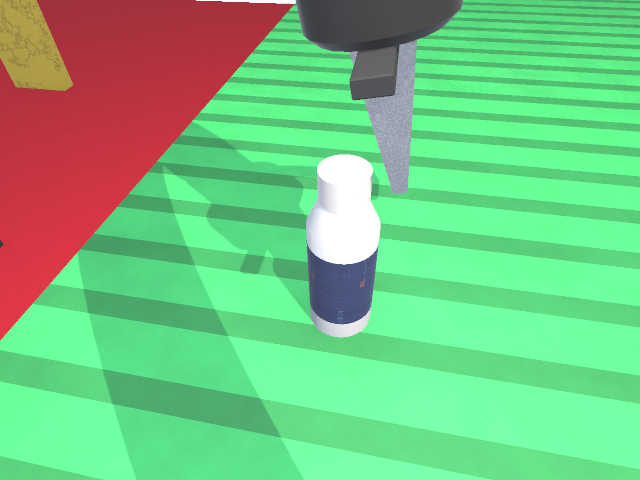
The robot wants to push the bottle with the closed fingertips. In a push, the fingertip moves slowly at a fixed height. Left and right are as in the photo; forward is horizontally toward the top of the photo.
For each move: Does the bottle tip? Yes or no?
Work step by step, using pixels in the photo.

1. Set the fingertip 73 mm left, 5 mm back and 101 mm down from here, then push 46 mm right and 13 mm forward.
Center of mass: (341, 260)
Path: (272, 318) to (341, 302)
The push is 9 mm up, and the edge of the base is 21 mm past the center of mass.
Tipping takes table friction over about 2.3, and most tables have less.
Answer: No
